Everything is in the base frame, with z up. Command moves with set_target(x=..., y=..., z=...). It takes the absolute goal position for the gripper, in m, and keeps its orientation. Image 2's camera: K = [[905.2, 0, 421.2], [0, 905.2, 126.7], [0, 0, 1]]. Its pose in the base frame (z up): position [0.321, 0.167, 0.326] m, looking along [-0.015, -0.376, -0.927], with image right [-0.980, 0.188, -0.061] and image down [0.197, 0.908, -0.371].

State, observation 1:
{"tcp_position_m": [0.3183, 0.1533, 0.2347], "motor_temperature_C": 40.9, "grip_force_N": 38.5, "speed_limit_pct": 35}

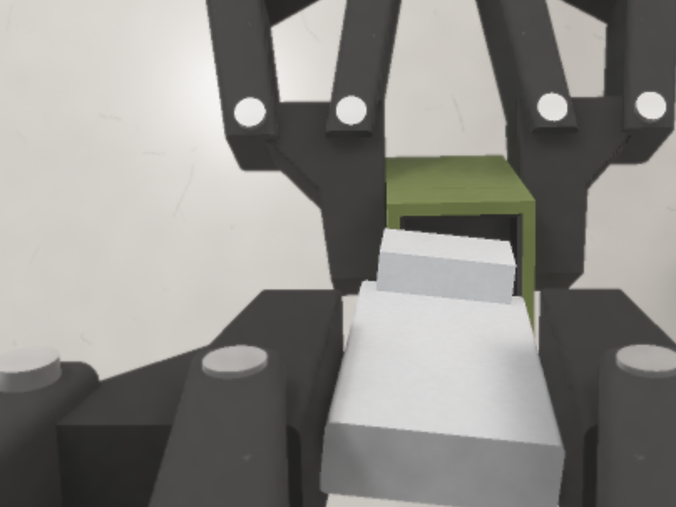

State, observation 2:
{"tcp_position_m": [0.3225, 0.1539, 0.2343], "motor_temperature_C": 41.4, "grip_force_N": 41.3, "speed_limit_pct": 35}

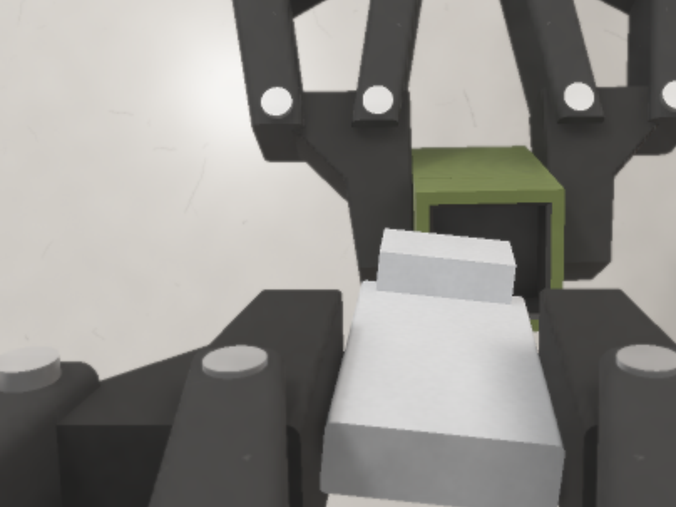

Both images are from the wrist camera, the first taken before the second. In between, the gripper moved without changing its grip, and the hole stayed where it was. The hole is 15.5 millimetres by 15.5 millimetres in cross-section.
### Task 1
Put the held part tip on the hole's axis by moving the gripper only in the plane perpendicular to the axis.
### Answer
set_target(x=0.3150, y=0.1552, z=0.2335)
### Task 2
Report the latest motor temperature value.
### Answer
41.4 C
